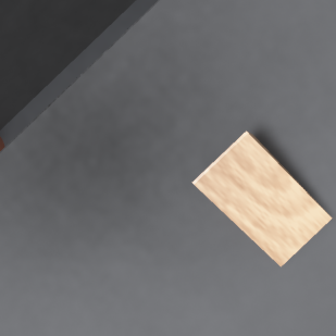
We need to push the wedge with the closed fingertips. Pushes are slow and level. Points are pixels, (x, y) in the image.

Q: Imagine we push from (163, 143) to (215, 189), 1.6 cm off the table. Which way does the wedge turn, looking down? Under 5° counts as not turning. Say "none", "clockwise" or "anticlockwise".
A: anticlockwise
